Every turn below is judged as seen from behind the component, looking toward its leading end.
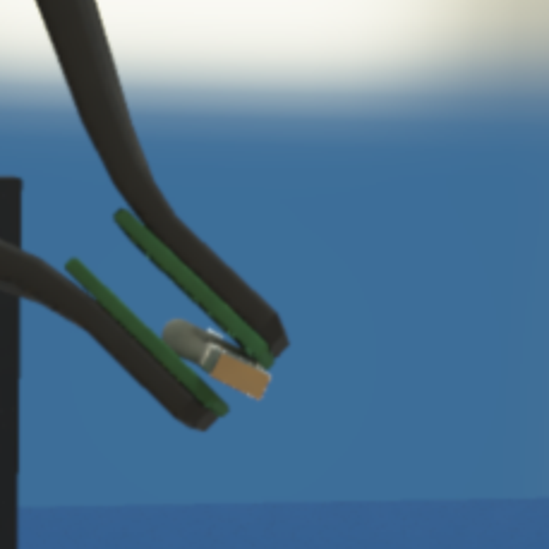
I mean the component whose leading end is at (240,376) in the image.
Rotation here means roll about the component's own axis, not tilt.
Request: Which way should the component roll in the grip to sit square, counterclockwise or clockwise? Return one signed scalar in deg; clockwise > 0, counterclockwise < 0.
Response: -18
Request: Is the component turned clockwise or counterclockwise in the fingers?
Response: clockwise
